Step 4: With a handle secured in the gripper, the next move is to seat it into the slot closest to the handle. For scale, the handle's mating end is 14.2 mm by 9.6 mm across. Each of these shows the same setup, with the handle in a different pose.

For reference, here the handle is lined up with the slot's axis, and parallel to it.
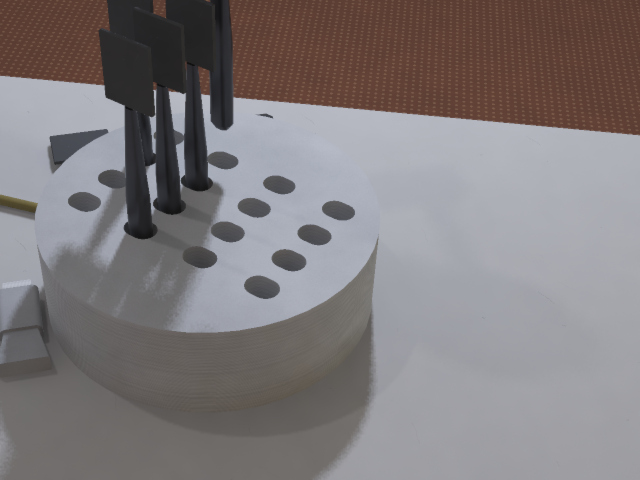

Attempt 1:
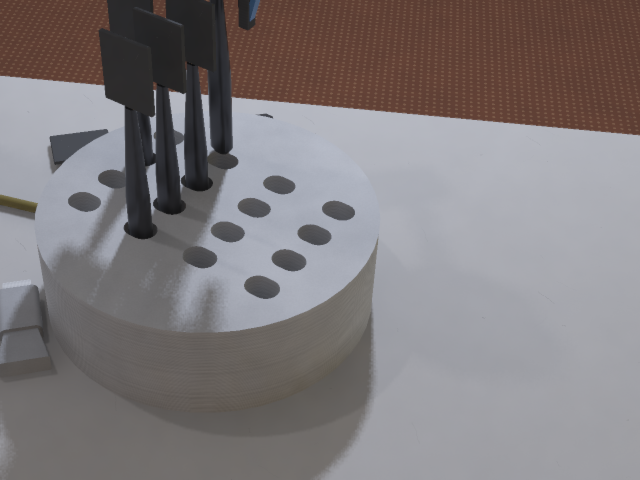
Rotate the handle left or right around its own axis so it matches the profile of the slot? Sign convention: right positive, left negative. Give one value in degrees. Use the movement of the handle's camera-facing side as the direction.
-1.2
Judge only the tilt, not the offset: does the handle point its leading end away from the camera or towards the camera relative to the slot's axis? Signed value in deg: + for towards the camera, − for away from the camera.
-2.9
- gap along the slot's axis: 0.3 mm
